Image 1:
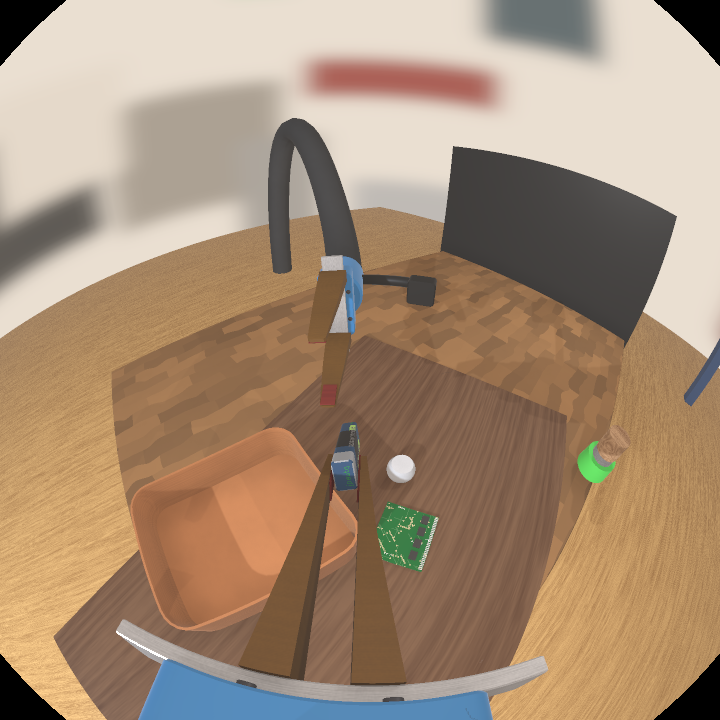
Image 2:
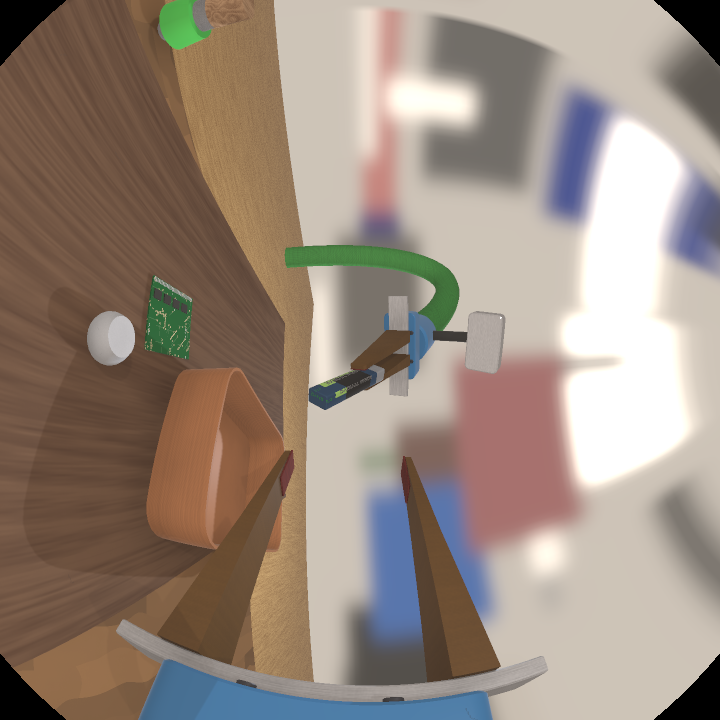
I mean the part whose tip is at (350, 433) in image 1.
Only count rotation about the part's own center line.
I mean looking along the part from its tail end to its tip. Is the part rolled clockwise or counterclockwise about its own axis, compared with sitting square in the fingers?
counterclockwise
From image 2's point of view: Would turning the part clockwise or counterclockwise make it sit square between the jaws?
counterclockwise
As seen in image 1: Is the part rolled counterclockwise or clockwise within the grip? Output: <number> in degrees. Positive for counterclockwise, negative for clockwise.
12
